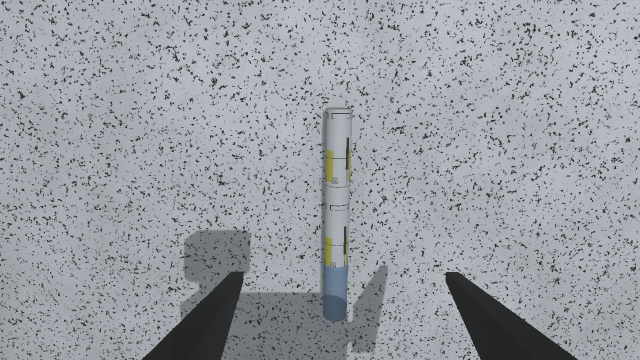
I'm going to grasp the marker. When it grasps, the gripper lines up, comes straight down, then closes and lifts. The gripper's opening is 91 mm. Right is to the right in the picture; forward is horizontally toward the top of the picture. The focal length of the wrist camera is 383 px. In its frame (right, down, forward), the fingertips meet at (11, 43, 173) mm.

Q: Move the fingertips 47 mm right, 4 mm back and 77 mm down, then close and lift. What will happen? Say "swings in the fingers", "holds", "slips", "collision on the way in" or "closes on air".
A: collision on the way in

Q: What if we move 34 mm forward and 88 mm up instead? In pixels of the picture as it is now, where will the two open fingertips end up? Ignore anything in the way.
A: (151, 337) and (591, 338)

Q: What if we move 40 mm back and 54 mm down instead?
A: (264, 291) and (412, 291)
